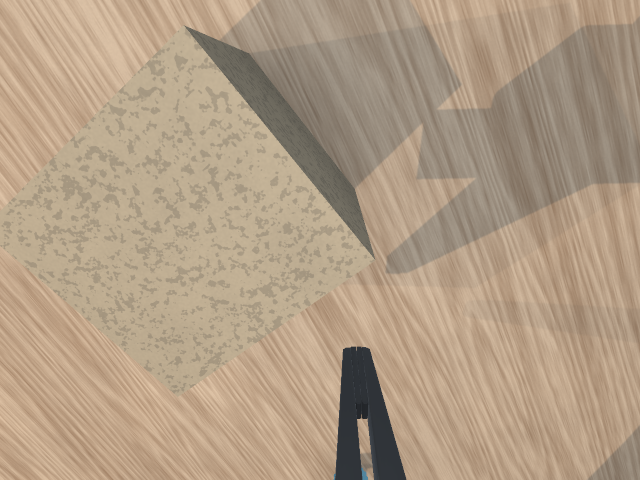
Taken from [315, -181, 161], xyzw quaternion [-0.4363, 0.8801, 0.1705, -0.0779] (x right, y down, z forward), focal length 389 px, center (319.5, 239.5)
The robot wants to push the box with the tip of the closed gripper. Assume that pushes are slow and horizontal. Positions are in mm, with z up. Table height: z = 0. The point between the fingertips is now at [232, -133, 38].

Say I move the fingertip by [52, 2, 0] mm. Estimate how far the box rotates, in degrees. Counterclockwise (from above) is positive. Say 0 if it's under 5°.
0
